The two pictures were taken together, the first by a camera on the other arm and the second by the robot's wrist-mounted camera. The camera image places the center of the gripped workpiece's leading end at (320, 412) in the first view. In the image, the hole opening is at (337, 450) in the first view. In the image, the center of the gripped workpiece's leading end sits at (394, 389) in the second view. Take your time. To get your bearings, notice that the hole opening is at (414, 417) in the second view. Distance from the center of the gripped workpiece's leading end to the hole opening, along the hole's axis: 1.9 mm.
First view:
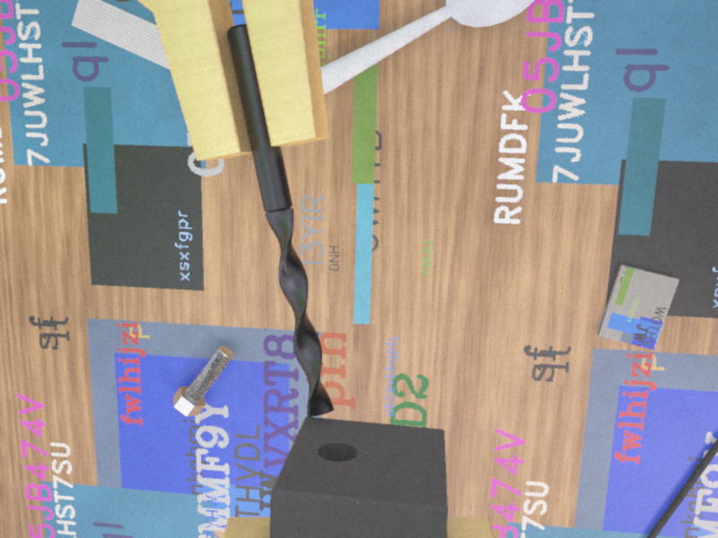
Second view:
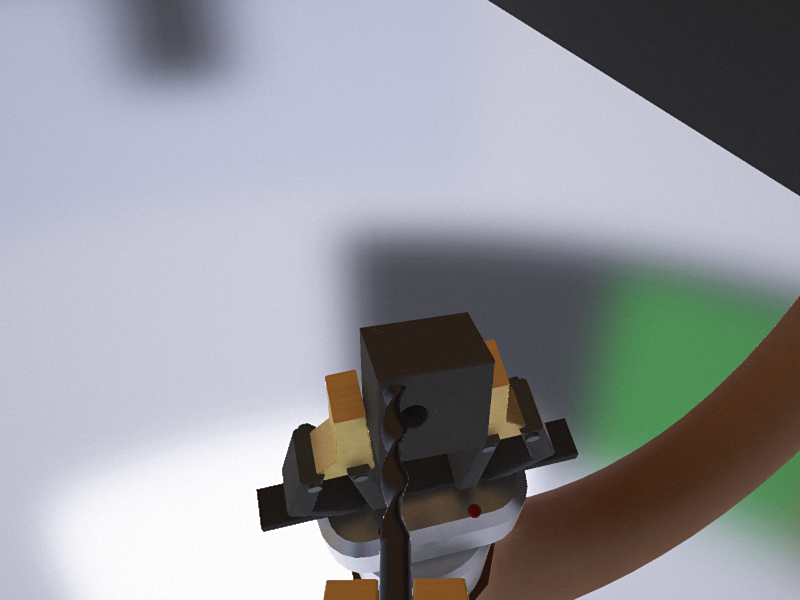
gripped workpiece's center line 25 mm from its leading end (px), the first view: (297, 302)
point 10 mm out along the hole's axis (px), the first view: (339, 403)
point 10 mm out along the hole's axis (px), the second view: (424, 444)
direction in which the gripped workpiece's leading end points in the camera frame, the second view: [-0.01, -0.55, 0.83]
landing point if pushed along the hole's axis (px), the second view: (392, 384)
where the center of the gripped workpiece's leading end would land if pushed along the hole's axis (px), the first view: (320, 421)
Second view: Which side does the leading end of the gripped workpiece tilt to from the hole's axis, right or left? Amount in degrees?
12.7° right
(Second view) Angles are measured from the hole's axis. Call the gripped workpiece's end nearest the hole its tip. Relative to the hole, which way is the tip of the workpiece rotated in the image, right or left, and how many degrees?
Right, 12.7 degrees
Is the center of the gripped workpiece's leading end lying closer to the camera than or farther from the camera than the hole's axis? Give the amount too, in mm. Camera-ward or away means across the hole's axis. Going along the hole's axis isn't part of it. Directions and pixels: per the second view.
13 mm closer
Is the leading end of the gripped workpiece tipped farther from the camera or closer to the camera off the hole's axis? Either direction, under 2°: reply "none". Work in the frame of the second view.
farther
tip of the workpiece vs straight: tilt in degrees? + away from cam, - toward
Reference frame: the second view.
+4.1°
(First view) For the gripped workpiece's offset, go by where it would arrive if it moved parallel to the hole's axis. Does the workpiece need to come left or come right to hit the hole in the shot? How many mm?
Right, 4 mm
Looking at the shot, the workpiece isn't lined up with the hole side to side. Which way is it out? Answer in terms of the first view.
Left
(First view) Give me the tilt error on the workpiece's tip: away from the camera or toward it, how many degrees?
Toward the camera, 2.5°
